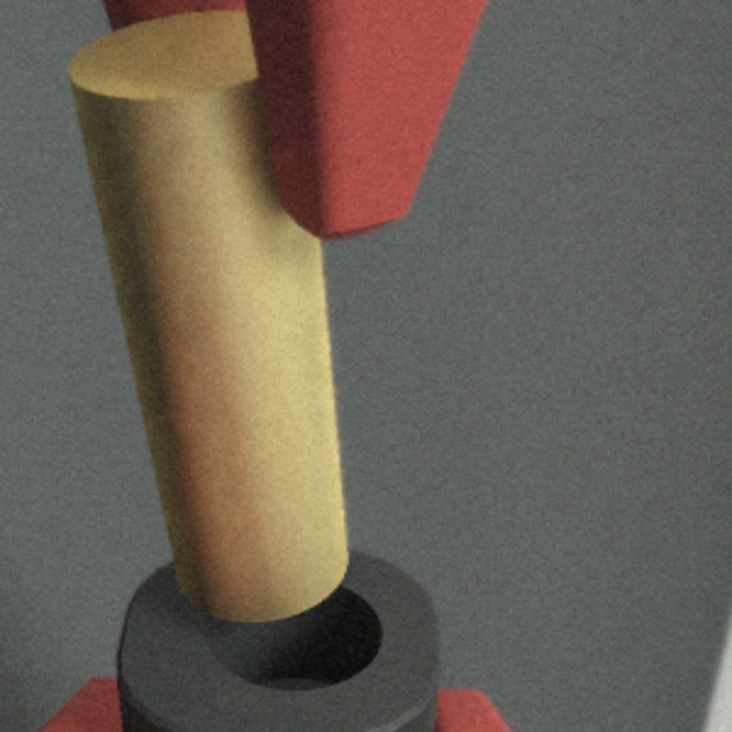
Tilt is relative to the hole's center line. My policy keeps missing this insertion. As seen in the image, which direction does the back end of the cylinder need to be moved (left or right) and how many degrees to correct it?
Right, 6 degrees
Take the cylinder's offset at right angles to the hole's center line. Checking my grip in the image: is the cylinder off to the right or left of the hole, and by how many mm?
Left, 2.4 mm
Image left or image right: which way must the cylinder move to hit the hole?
Image right
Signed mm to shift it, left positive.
-2.4 mm
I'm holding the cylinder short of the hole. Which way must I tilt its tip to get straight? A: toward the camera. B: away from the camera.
A
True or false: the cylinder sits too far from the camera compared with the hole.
True
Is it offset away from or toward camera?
Away
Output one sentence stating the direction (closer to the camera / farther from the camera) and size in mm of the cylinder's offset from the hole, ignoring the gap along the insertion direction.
The cylinder is 3.3 mm farther from the camera.
